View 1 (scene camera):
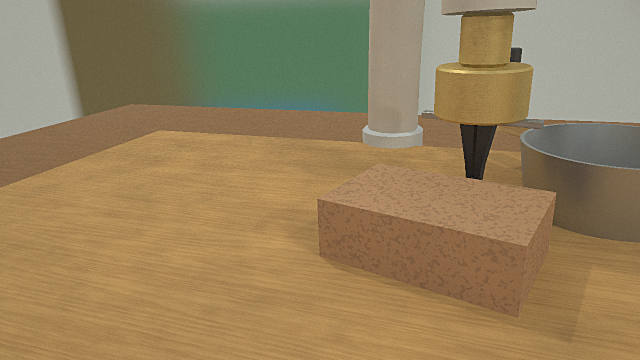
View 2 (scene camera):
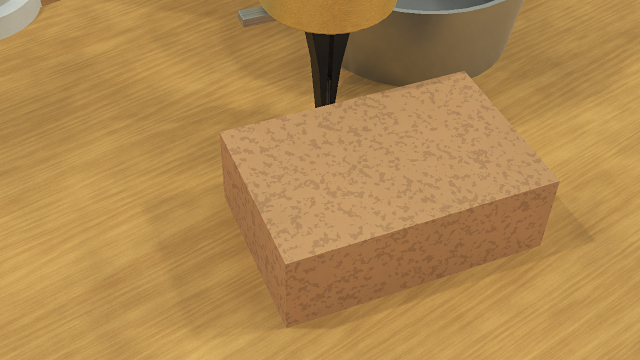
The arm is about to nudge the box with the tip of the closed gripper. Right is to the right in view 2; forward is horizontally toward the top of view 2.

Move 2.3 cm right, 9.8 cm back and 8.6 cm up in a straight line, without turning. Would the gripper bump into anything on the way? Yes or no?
Yes
